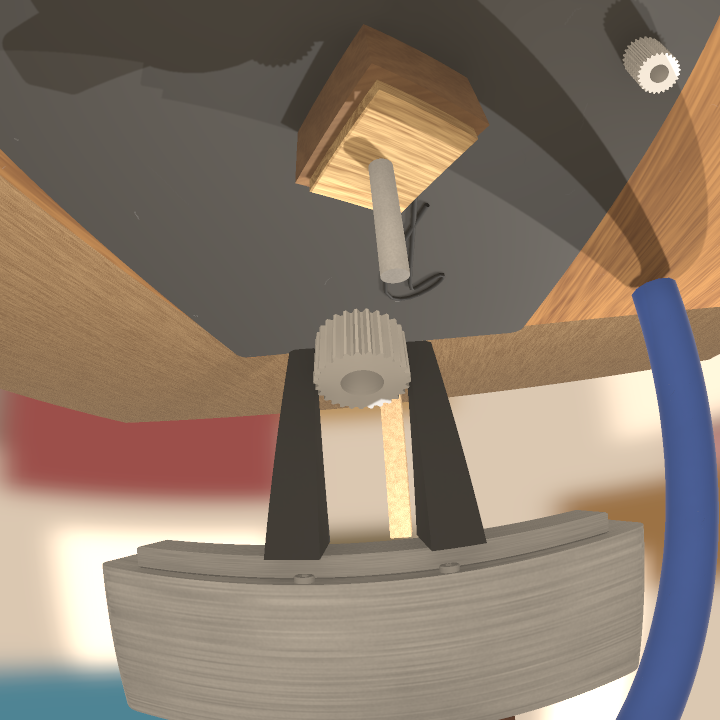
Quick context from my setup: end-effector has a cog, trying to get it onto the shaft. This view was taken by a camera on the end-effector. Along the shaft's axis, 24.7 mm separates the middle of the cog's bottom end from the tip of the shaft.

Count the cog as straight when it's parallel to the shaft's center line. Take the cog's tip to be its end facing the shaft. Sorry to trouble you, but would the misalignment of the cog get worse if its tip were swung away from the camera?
Yes

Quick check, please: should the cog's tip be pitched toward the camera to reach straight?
Yes
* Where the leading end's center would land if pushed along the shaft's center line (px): [355, 266]
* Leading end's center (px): [360, 341]

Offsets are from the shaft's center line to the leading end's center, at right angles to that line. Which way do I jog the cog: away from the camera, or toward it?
away
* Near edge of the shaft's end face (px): [395, 268]
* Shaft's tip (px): [395, 276]
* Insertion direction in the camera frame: [-0.07, -0.95, 0.30]
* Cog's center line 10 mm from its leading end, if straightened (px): [362, 375]
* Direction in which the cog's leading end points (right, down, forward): [-0.03, -0.78, 0.63]
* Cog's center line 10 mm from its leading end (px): [361, 369]
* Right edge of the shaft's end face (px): [410, 274]

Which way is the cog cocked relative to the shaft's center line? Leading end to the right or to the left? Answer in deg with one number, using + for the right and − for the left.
-0.2
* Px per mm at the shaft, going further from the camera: 1.5
